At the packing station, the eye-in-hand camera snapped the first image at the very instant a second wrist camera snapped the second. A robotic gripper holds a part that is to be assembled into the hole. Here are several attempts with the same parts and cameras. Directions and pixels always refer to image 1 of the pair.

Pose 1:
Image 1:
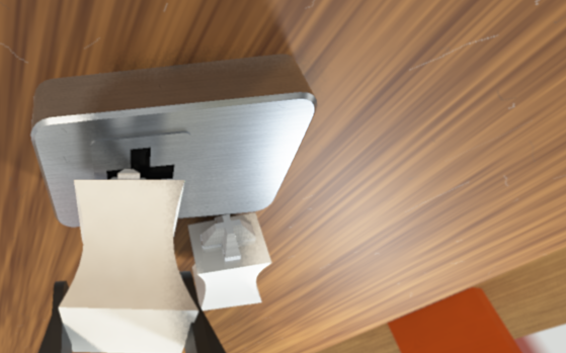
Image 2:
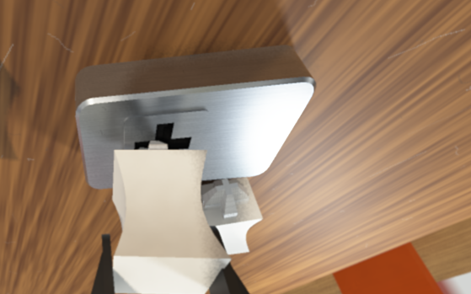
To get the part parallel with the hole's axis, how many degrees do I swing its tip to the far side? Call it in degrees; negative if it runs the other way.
-3

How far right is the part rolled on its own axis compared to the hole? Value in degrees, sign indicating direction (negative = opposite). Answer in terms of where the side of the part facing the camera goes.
3

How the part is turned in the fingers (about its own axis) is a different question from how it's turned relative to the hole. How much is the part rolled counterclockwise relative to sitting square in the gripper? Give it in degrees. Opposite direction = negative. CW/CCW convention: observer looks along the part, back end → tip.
-3
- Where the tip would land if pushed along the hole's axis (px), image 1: (127, 175)

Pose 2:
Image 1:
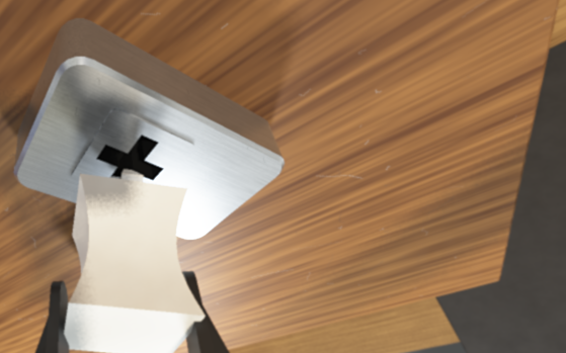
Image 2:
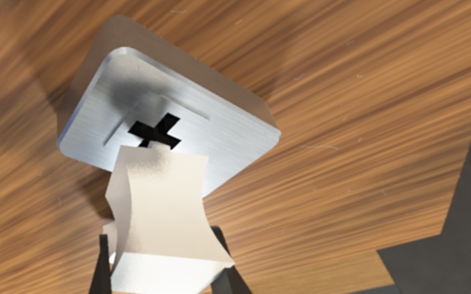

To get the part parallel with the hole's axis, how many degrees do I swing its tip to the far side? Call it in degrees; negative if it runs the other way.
-3

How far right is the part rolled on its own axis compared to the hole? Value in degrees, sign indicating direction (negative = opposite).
-20

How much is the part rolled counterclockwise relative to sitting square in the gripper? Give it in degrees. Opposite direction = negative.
-13
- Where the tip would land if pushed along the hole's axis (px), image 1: (124, 173)

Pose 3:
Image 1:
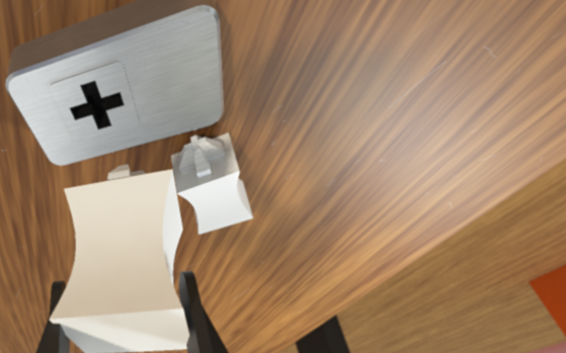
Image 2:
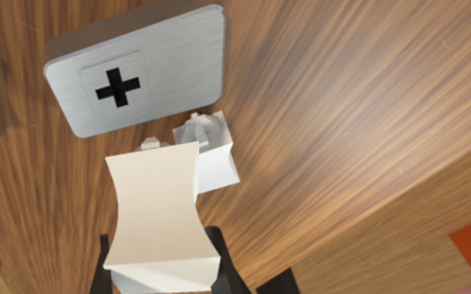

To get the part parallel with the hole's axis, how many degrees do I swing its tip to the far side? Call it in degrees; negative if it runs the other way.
1

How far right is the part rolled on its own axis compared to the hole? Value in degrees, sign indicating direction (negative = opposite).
2

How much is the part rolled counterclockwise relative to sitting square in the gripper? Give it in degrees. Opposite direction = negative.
12
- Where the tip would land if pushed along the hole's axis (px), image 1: (120, 81)
